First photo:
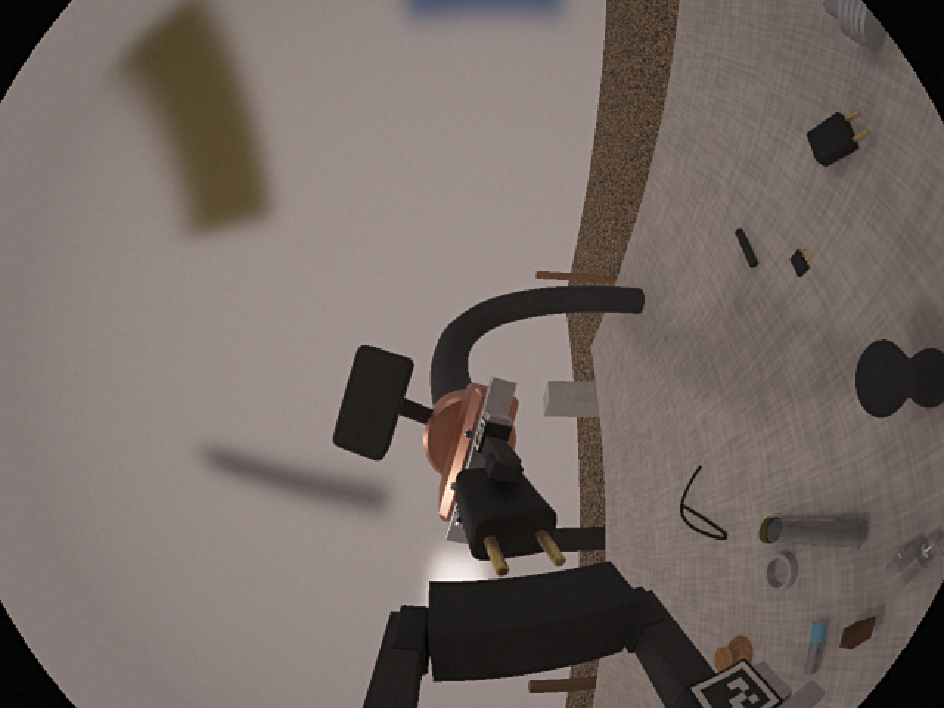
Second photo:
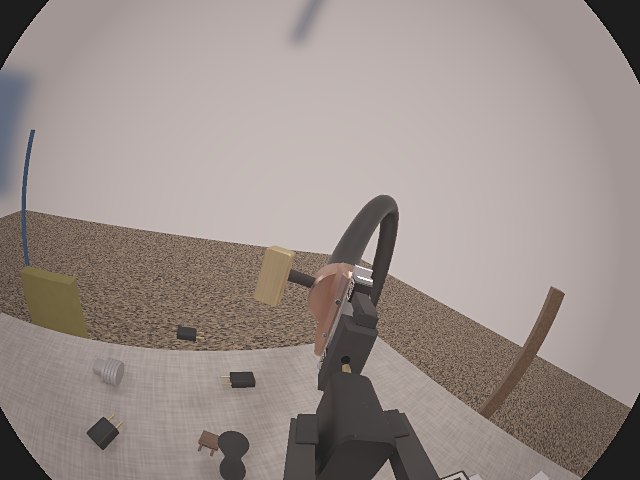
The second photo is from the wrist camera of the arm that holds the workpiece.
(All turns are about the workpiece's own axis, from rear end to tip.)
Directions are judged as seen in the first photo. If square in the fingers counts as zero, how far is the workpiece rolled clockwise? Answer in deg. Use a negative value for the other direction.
-15
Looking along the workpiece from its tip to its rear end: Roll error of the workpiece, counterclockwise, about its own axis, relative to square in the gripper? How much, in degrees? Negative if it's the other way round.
+15
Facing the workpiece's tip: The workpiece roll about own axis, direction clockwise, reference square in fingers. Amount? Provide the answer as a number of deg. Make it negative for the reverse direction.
-15
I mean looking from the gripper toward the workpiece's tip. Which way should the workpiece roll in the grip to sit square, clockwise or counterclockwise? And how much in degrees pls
Counterclockwise, 15°
